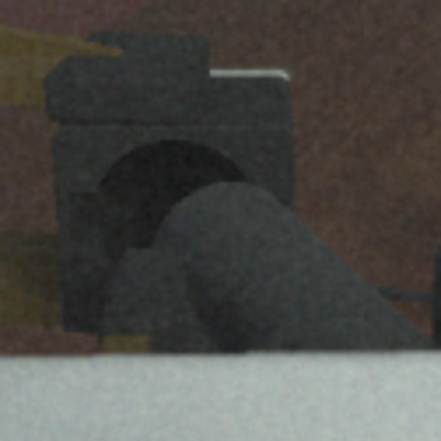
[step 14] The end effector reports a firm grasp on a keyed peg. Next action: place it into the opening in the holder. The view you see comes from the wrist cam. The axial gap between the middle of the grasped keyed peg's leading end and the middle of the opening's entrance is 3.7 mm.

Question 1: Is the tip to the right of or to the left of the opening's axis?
Right

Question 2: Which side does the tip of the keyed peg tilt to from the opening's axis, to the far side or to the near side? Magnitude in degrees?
Far side, 6 deg

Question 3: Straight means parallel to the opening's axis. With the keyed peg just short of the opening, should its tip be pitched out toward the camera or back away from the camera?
Out toward the camera

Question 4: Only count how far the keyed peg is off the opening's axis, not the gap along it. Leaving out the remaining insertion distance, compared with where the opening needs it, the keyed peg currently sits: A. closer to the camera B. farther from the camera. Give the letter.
B

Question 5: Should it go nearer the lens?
Yes

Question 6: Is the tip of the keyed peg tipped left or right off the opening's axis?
Left
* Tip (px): (223, 253)
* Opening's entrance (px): (175, 216)
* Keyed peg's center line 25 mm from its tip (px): (301, 346)
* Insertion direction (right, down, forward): [-0.02, -0.29, 0.96]
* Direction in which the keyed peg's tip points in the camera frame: [-0.38, -0.23, 0.90]
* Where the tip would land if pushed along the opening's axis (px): (224, 240)
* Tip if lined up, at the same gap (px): (173, 229)
